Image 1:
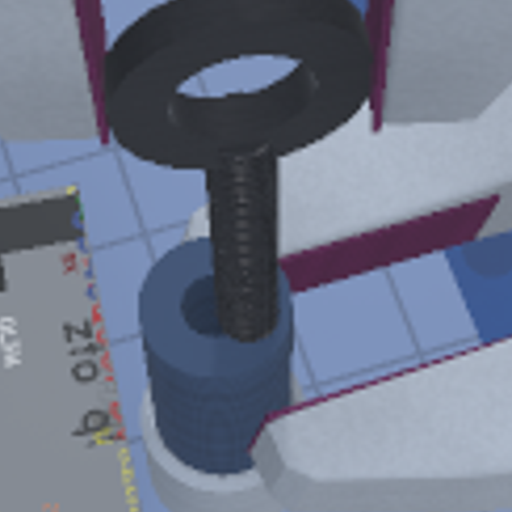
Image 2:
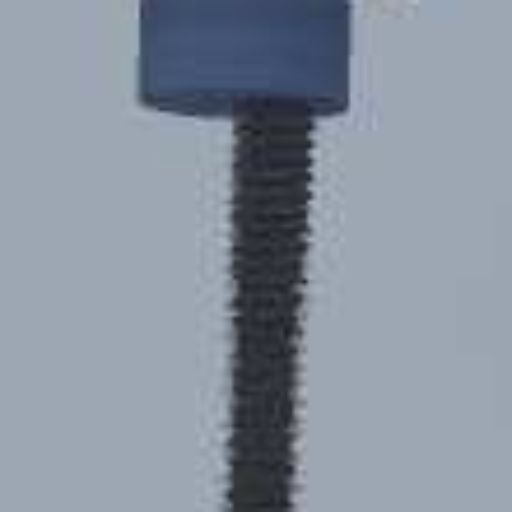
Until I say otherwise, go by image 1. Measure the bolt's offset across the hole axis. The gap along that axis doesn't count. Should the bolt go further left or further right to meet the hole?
left

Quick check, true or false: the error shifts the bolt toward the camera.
True

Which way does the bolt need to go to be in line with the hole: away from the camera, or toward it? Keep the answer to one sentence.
It needs to go away from the camera.
